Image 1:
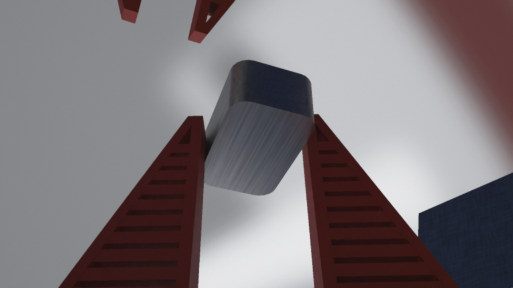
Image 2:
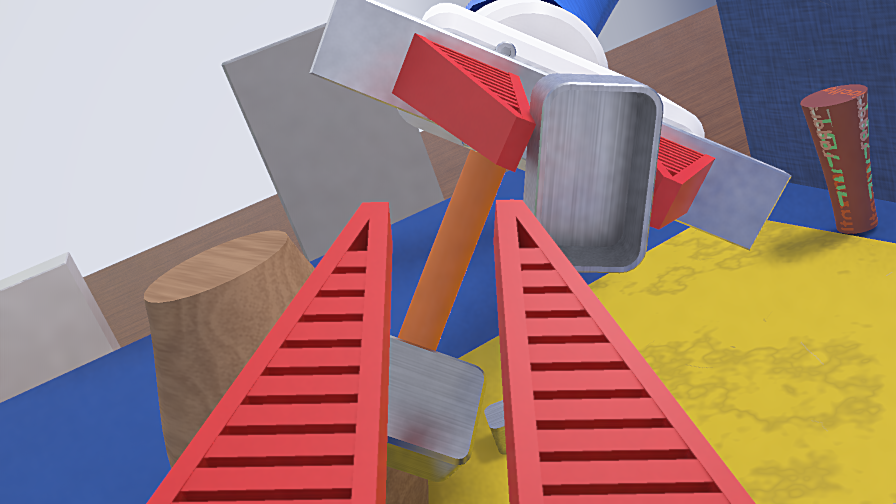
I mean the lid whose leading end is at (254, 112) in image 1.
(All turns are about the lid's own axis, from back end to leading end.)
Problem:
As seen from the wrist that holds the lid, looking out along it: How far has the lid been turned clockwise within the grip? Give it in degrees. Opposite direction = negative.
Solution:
20
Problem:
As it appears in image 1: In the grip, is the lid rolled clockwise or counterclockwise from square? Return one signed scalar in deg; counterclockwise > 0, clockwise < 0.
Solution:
-20
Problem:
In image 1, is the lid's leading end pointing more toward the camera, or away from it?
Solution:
away
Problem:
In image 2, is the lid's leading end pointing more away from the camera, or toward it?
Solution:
toward
